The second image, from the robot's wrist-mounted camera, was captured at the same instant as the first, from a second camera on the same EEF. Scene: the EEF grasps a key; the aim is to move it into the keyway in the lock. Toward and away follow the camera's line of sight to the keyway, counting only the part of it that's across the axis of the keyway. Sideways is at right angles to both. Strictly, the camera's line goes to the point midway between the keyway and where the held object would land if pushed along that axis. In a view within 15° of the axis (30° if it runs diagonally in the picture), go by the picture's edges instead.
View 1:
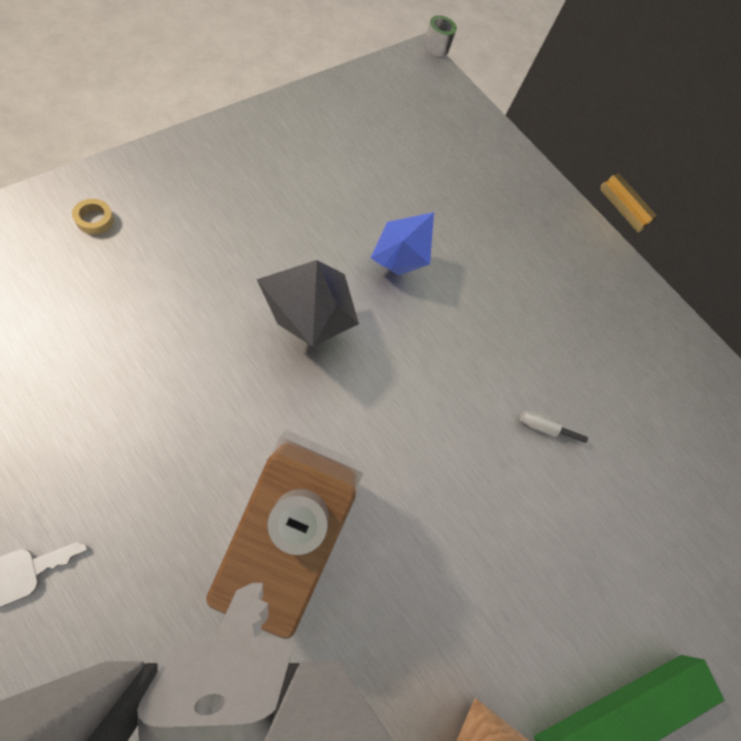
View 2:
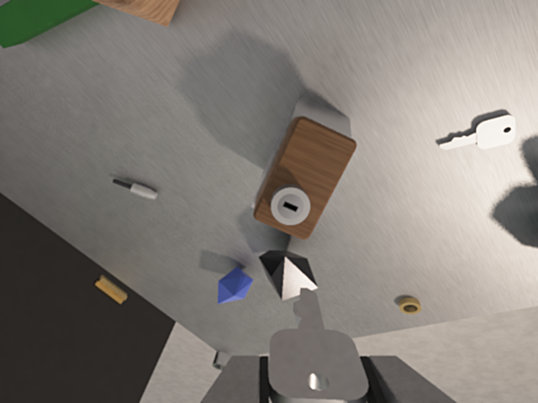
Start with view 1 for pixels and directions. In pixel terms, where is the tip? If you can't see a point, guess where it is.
[257, 589]

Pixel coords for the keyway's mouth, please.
[297, 525]

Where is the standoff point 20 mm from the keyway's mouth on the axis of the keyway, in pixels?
[288, 548]

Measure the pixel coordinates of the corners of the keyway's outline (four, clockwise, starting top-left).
[288, 516], [309, 525], [305, 533], [285, 524]

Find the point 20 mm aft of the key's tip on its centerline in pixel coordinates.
[235, 649]

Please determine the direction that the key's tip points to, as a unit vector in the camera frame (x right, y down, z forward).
[-0.05, -0.05, 1.00]

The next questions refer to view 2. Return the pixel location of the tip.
[303, 291]

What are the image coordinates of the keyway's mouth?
[290, 206]

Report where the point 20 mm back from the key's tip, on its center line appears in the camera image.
[310, 336]

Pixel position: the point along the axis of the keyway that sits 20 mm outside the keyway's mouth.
[293, 219]

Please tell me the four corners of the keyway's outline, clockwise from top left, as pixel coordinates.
[285, 201], [298, 207], [296, 212], [282, 206]

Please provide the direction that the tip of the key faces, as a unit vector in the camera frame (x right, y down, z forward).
[0.05, -0.23, 0.97]

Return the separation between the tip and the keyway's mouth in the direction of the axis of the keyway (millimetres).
62.8

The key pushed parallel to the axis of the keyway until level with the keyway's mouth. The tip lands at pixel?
[290, 221]

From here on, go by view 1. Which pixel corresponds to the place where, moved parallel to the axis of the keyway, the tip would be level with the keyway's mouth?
[296, 501]

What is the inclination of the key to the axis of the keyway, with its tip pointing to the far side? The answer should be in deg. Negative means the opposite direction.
-1

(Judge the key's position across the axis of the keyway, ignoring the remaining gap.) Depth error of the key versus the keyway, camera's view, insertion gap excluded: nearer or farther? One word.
nearer

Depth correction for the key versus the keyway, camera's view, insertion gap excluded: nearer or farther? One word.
farther

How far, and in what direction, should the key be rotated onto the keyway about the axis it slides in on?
24 degrees clockwise

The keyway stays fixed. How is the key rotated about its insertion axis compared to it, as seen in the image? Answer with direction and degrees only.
counterclockwise 24 degrees

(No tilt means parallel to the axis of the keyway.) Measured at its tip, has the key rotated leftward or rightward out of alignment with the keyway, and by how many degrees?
Leftward, 2°

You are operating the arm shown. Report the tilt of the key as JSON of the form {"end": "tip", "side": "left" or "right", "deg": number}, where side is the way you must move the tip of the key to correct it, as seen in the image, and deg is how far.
{"end": "tip", "side": "right", "deg": 2}
